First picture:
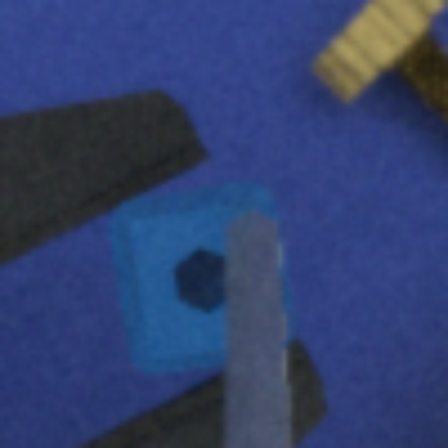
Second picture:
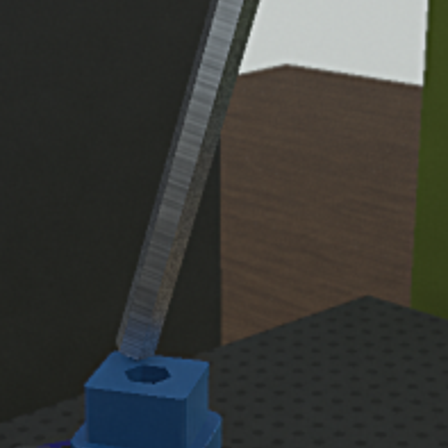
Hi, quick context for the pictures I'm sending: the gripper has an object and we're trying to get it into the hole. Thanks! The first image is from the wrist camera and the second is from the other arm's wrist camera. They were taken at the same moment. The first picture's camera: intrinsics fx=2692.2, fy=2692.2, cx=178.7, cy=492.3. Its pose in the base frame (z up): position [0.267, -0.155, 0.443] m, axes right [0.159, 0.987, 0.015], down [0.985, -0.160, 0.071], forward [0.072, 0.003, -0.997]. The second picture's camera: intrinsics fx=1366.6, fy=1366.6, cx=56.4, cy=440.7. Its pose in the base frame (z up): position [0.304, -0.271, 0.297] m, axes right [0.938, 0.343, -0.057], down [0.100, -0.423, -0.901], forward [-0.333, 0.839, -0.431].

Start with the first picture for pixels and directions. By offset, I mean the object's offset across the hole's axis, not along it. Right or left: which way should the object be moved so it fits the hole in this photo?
left
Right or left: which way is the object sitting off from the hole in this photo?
right
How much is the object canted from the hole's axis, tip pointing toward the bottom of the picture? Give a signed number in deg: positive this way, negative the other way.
-16
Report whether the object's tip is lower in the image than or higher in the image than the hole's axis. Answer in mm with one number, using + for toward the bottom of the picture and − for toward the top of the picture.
-3.3
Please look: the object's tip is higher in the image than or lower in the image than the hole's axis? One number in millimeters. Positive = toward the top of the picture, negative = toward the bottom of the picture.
3.3
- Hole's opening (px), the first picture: (204, 280)
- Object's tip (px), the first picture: (252, 236)
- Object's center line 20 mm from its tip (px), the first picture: (255, 324)
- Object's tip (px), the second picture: (134, 350)
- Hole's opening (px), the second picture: (147, 374)
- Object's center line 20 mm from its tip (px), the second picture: (184, 175)
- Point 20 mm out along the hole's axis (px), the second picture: (149, 177)
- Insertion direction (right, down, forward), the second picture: [0.02, 0.90, 0.44]
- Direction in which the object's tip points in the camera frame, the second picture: [-0.21, 0.79, 0.58]
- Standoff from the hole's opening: 0.7 mm
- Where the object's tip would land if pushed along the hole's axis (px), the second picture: (134, 356)
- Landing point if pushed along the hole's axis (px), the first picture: (252, 235)
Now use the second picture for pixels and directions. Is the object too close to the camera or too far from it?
Too far
